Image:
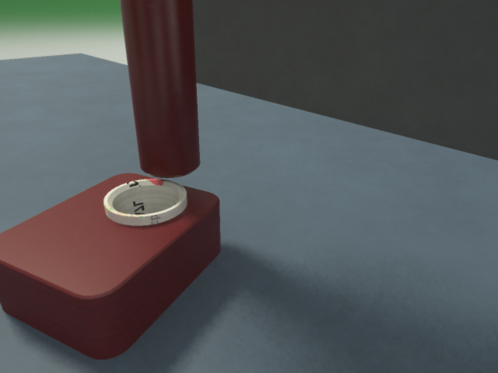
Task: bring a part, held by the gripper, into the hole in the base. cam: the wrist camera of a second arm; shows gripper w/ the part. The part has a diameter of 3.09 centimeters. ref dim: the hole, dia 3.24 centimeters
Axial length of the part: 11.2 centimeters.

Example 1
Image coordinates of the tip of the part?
[170, 167]
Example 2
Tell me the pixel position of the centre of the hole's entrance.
[146, 195]
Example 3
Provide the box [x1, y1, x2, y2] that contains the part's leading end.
[144, 157, 196, 178]
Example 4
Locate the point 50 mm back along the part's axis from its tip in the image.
[162, 69]
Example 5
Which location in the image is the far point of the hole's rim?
[145, 182]
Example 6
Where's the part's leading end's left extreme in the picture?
[144, 169]
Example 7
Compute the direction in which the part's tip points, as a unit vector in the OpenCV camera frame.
[-0.01, 0.89, 0.45]
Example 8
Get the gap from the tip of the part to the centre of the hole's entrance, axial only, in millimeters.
8.1 mm
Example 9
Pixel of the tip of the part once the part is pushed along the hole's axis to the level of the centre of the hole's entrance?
[172, 181]
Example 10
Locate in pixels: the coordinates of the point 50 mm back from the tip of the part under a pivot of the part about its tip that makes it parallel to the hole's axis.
[162, 69]
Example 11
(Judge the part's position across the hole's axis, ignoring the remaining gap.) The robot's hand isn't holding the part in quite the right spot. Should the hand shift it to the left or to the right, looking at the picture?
It should shift it to the left.
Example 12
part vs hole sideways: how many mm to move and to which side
13.7 mm, left
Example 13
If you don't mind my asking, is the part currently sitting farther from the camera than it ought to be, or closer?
farther
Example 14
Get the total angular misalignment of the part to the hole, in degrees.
0 degrees
